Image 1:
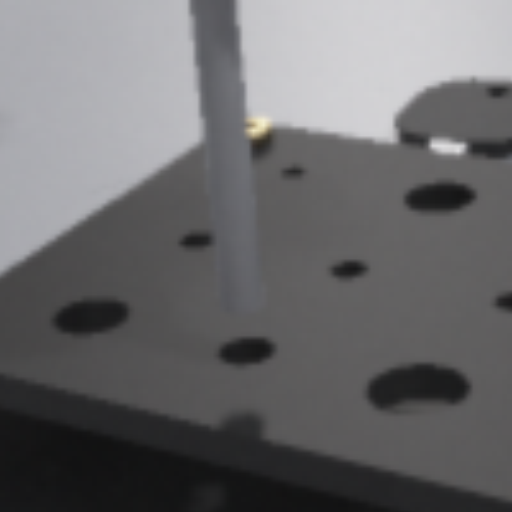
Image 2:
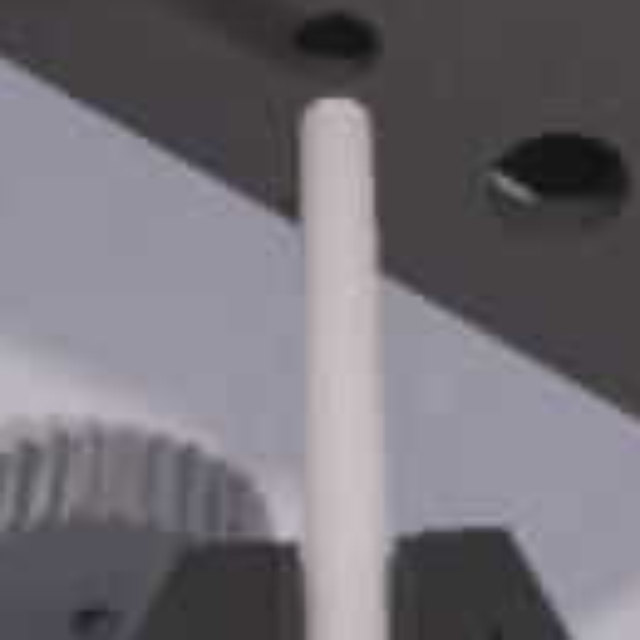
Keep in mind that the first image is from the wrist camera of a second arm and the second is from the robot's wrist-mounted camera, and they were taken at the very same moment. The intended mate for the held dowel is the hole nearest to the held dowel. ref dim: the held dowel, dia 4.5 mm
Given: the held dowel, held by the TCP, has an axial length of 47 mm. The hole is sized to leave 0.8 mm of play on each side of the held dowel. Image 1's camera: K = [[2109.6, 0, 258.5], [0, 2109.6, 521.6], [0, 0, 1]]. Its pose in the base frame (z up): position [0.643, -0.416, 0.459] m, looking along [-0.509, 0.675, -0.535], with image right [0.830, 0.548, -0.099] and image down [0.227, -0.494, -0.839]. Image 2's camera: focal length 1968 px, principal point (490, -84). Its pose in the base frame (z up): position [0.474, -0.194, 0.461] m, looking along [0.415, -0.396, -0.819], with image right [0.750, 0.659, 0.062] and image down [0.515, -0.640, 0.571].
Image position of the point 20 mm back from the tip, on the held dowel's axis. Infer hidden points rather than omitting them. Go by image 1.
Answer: (224, 117)

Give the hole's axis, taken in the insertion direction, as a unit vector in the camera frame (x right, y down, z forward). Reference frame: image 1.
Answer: [0.10, 0.84, 0.53]

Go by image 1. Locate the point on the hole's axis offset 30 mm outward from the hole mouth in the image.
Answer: (215, 77)

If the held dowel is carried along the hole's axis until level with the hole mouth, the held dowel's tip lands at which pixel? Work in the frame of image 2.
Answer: (335, 65)

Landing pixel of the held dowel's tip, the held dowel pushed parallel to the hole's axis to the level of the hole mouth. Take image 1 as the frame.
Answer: (248, 357)

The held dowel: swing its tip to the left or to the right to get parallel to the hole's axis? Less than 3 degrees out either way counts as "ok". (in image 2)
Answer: ok

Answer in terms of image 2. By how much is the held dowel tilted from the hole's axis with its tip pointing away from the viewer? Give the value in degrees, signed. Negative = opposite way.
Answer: 2

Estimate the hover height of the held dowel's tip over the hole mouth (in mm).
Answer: 6.1

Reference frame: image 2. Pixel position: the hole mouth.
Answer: (335, 48)

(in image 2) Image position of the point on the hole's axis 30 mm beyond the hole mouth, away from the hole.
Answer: (334, 389)

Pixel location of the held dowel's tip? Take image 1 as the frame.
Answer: (242, 305)

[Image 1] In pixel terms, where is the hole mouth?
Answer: (246, 351)

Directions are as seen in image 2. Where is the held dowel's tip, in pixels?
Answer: (335, 125)

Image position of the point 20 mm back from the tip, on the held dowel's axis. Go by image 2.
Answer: (341, 345)

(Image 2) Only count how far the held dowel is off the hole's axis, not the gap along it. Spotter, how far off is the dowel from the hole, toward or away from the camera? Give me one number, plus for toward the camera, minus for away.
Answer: -1.5 mm

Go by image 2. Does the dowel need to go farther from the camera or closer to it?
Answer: Closer to the camera, by 1.5 mm.
